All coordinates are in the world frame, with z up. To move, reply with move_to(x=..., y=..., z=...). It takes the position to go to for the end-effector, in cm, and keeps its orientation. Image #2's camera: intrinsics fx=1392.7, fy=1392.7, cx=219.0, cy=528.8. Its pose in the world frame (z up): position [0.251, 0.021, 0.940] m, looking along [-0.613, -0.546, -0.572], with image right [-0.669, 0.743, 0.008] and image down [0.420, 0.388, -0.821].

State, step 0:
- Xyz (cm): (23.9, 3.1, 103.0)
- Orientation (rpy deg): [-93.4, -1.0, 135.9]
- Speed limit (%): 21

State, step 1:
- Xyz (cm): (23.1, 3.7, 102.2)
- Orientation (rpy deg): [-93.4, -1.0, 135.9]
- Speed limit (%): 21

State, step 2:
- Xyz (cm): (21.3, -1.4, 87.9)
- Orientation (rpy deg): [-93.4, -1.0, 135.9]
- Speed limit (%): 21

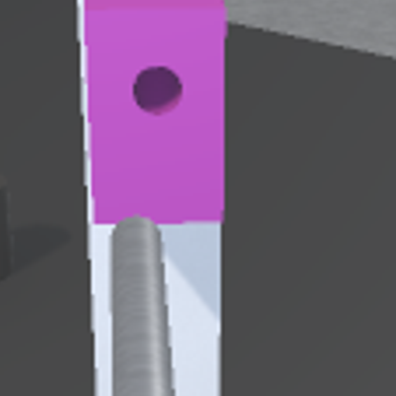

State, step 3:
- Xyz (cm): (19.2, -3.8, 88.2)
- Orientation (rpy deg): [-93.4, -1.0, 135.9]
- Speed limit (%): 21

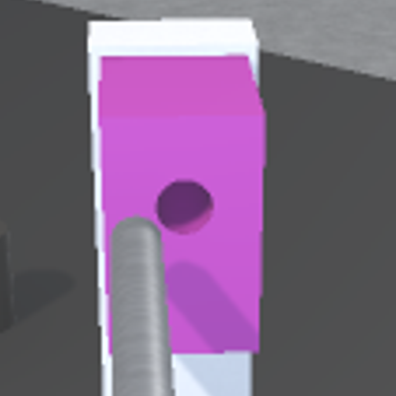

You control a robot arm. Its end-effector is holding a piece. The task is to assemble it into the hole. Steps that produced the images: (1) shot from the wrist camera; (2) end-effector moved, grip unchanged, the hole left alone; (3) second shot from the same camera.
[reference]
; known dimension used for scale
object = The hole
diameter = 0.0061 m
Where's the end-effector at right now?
(19.2, -3.8, 88.2)
